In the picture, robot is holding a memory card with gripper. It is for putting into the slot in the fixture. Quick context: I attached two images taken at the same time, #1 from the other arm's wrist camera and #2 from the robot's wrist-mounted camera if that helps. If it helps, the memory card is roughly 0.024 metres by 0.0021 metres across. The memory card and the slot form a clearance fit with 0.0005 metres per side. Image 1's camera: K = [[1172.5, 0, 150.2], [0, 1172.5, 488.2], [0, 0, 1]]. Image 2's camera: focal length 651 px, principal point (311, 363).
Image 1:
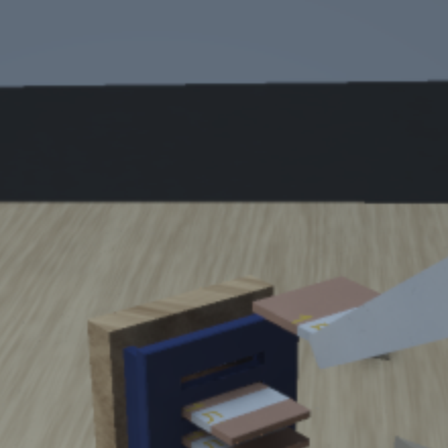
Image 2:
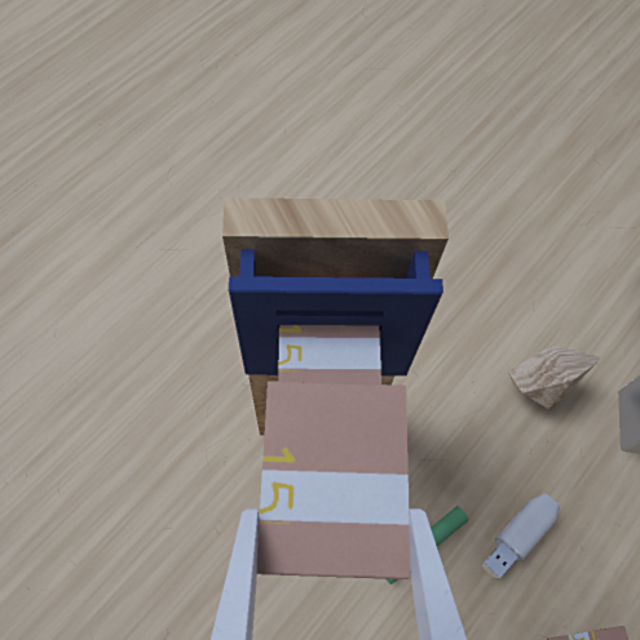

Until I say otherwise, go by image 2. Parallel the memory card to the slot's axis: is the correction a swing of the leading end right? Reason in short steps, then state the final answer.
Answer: Leading end at (336, 384)
30 mm back along its center line: (333, 563)
If it were straight, that would be at (339, 563)
The difference has a component of 6.4 px left
At about 6.34 px/mm, that's 6.4 / 6.34 = 1.0 mm
Its back end leans asin(1.0 / 30) = 2° that way, so its leading end points right
=> No
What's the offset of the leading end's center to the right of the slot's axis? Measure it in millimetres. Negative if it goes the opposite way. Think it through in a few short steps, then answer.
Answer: Leading end at (336, 384), slot at (330, 314)
Gap along the axis ≈ 28.0 mm
Pushed straight in, it lands at (334, 247)
Its miss has a component of 4.6 px right
Scale that way ≈ 4.73 px/mm
Offset = 4.6 / 4.73 = 1.0 mm
=> 1.0
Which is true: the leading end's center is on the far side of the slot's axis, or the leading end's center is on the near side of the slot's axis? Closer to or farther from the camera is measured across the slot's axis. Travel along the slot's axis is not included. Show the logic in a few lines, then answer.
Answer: Image 2: leading end at (336, 384), slot at (330, 314)
Image 1: leading end at (297, 293), slot at (223, 371)
Let g be the gap along the axis, d the offset away from image 2's camera, and s the offset to the right in image 2
s ≈ 1.0 mm
In image 2 it looks 12.4 mm out along the axis: 0.9 g + 0.45 d = 12.4
In image 1 it looks -22.2 mm across the axis (down is positive): 0.76 d - 0.65 s = -22.2
Solving: g = 28.0 mm, d = -28.4 mm
=> Near side
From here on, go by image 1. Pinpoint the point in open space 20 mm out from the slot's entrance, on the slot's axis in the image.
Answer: (274, 399)
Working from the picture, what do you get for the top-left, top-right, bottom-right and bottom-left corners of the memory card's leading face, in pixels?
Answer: (252, 301), (341, 275), (340, 284), (252, 311)
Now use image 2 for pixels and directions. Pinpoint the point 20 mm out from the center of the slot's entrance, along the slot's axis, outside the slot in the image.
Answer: (331, 395)
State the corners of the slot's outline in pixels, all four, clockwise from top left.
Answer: (276, 310), (385, 311), (383, 317), (276, 316)
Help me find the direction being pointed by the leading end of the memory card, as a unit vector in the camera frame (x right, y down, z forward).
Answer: [0.03, -0.93, 0.36]
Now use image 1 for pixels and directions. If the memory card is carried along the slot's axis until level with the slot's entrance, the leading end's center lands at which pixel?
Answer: (220, 259)
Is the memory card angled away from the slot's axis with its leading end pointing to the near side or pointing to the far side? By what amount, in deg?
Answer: 1° to the far side
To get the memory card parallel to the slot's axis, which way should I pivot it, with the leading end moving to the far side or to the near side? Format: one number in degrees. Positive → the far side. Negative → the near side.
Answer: -1
